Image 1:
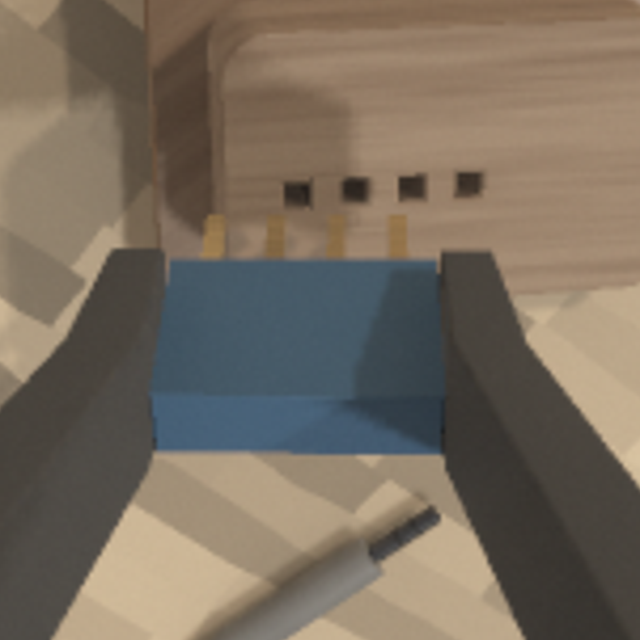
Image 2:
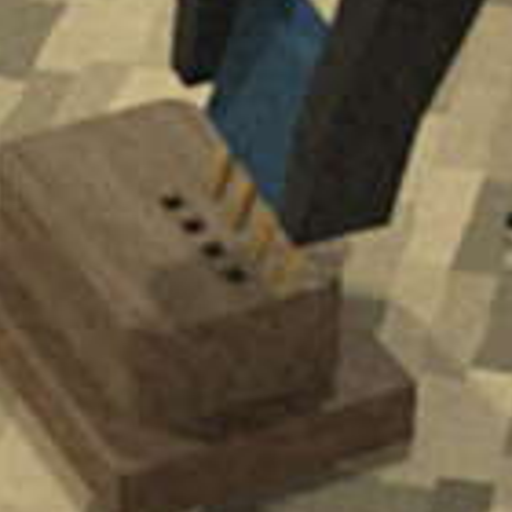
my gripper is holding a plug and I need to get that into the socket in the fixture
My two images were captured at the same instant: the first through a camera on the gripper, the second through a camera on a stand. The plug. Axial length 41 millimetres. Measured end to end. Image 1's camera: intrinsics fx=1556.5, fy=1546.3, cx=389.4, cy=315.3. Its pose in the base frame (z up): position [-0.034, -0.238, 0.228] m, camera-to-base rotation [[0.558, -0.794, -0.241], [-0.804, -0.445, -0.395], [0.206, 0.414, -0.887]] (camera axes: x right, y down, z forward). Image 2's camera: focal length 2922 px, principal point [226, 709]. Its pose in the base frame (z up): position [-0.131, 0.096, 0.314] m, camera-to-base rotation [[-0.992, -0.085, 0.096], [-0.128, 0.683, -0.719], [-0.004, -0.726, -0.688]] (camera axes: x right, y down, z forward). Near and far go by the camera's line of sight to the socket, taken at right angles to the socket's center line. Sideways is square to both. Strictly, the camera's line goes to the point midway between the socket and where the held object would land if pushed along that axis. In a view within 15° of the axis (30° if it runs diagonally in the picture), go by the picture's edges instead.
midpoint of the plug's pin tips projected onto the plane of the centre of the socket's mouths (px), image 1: [300, 208]
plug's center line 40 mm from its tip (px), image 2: [319, 46]
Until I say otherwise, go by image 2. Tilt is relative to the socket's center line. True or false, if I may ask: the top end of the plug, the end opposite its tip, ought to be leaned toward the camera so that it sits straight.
False
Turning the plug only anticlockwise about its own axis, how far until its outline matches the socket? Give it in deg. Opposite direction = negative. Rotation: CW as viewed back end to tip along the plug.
-1
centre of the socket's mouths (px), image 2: [205, 237]
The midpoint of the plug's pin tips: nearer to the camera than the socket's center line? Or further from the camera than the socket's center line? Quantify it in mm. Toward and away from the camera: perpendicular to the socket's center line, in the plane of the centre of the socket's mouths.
nearer, 9.5 mm
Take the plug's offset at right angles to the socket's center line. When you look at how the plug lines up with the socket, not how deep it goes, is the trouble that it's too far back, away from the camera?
No
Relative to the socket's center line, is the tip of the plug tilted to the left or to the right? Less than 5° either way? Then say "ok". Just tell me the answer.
left
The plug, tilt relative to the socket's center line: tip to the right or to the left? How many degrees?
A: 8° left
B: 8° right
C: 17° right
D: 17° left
D
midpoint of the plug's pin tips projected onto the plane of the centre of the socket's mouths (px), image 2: [245, 269]
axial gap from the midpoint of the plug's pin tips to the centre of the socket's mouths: 5.3 mm
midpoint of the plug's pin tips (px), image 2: [245, 243]
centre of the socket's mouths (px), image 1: [383, 191]
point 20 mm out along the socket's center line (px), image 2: [204, 135]
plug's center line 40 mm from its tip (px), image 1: [298, 423]
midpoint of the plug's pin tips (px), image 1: [307, 222]
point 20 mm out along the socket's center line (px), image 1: [415, 245]
